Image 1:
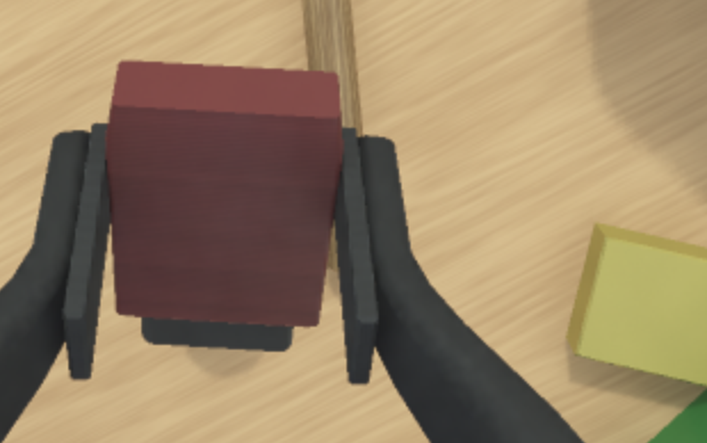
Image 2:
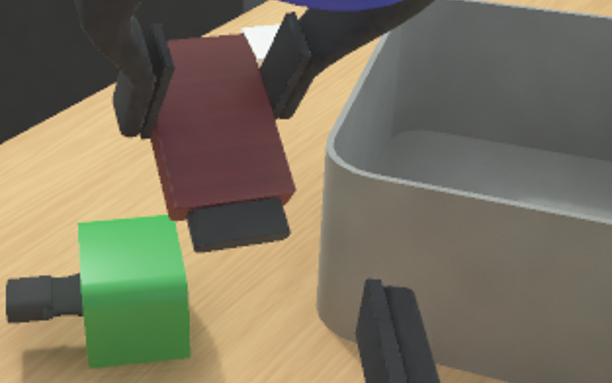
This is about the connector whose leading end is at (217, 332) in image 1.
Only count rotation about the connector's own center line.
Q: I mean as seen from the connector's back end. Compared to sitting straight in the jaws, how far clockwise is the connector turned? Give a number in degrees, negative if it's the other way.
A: 2
